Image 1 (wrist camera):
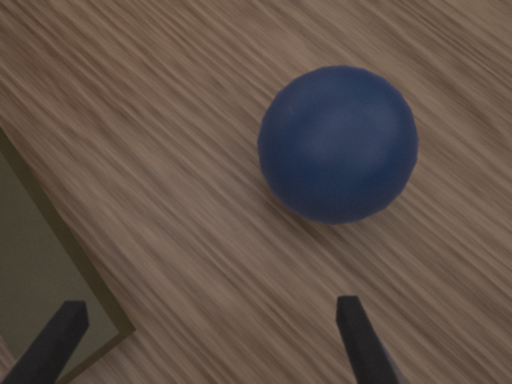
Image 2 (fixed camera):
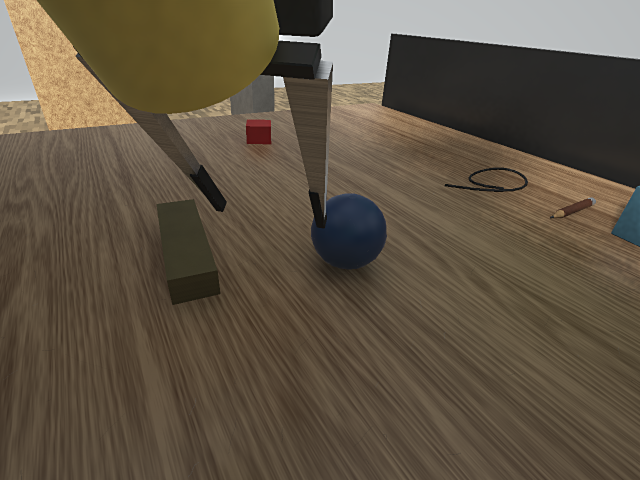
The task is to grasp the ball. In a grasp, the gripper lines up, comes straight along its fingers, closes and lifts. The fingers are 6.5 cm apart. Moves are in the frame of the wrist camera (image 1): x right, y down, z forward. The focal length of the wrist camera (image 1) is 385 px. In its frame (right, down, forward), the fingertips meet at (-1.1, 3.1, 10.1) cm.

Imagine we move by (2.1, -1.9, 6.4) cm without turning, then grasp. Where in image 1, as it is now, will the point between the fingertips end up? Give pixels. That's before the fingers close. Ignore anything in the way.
(279, 220)

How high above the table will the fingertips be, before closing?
1.8 cm

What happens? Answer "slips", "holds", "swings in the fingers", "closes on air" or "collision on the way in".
collision on the way in

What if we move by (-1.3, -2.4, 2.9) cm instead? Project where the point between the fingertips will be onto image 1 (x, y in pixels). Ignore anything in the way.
(182, 212)

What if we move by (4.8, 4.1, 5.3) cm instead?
(348, 371)

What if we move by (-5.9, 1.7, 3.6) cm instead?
(58, 328)

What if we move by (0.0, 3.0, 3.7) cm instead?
(224, 363)

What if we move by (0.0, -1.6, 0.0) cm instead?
(212, 249)
